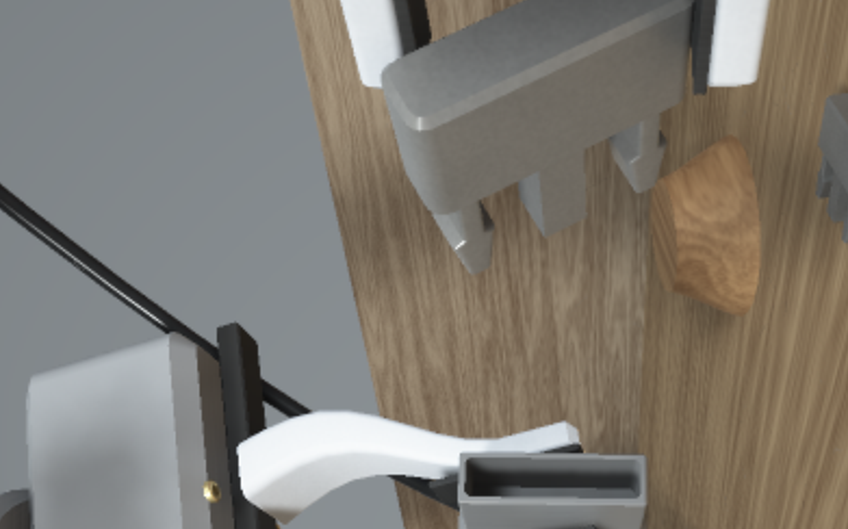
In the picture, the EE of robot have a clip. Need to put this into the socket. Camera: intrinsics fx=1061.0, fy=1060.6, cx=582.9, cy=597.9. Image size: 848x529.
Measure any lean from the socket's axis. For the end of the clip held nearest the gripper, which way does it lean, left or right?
left
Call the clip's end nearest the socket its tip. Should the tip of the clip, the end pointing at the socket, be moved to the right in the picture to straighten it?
No
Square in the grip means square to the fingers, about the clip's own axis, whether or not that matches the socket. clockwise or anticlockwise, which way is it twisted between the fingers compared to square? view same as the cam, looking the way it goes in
anticlockwise
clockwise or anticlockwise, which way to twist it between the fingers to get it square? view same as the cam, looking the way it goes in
clockwise
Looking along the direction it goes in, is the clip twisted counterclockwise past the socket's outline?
Yes.
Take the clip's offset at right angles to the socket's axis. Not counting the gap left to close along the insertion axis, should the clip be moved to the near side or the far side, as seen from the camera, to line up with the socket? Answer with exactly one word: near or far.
near
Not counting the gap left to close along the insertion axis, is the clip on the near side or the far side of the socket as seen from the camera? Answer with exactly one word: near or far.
far
